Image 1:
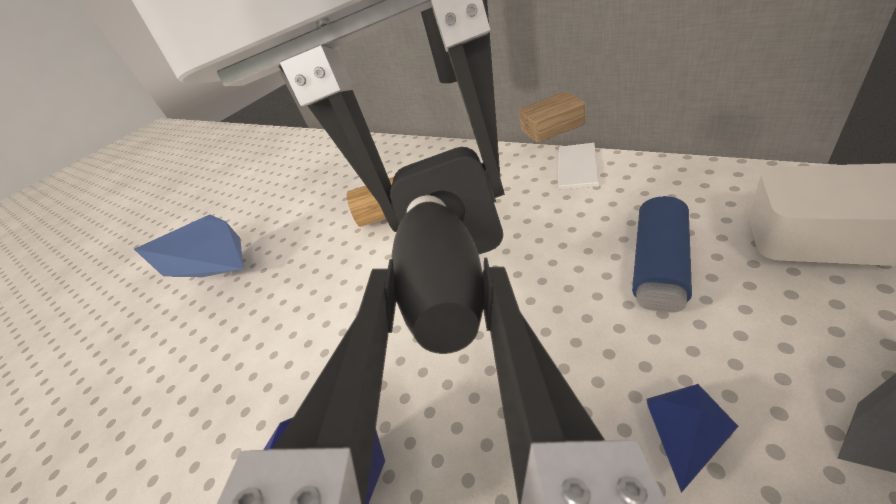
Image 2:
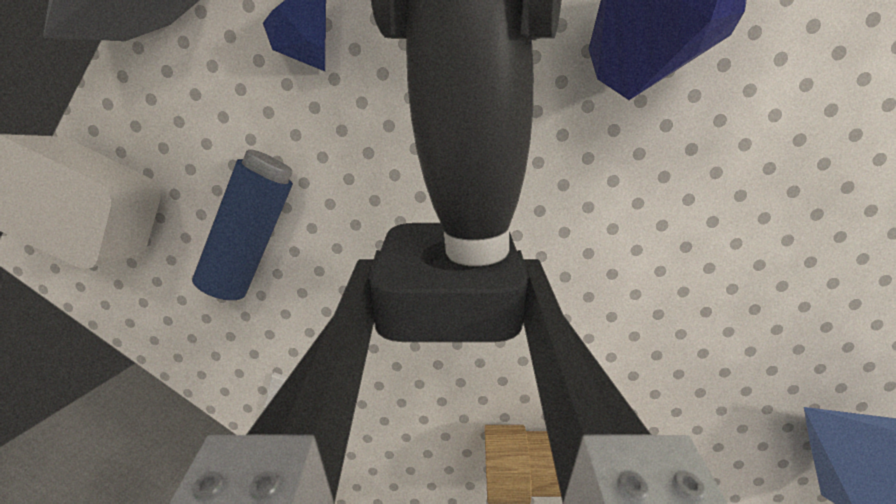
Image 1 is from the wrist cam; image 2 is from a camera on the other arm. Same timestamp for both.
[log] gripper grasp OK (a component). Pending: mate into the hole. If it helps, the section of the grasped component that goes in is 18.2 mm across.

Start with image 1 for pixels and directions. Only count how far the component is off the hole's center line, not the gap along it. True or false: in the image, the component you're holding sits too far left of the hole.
True
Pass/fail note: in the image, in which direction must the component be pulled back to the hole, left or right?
Right
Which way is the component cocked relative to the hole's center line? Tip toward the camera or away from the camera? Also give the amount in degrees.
1 deg away
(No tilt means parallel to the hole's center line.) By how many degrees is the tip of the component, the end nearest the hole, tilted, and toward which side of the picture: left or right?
4° to the left
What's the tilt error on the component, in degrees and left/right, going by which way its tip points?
4° left
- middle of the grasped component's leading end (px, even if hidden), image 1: (427, 214)
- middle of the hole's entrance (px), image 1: (442, 213)
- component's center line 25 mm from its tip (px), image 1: (431, 240)
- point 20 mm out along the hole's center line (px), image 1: (443, 234)
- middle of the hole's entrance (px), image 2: (455, 254)
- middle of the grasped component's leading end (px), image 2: (477, 252)
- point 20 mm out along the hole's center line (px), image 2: (456, 188)
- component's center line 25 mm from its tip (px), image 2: (473, 166)
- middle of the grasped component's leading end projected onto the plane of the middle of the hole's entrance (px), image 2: (477, 258)
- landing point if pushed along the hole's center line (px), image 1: (427, 212)
